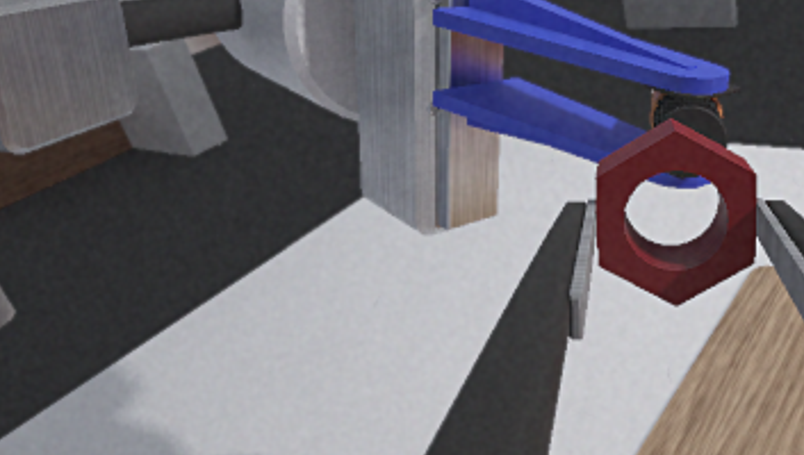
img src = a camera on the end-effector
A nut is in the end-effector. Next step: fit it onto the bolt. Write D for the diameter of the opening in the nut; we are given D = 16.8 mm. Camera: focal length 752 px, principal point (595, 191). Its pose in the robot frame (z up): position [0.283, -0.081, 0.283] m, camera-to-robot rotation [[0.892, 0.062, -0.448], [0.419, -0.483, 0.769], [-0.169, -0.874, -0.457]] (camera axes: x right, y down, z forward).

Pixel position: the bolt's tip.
(690, 142)
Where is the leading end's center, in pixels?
(671, 200)
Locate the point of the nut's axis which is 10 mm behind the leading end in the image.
(674, 215)
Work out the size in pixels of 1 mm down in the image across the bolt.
4.7
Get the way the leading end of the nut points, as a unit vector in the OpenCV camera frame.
[0.04, -0.24, 0.97]
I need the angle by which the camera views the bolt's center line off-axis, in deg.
13 degrees
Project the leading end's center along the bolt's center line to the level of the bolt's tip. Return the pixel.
(669, 165)
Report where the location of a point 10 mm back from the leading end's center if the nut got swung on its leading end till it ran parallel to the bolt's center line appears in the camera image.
(671, 217)
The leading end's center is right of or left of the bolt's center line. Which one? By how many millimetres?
left, 4 mm
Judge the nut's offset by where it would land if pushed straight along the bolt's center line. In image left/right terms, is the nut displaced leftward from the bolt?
Yes
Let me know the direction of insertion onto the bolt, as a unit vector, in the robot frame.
[-0.37, 0.90, -0.21]
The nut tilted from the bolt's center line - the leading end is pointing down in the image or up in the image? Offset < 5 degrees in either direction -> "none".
none
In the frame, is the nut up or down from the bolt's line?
It's down from the line in the frame.
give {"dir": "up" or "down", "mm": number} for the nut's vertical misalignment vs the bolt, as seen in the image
{"dir": "down", "mm": 5}
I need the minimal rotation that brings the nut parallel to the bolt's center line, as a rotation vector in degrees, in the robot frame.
[2, 0, -3]
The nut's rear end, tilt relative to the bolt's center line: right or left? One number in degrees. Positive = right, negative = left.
3
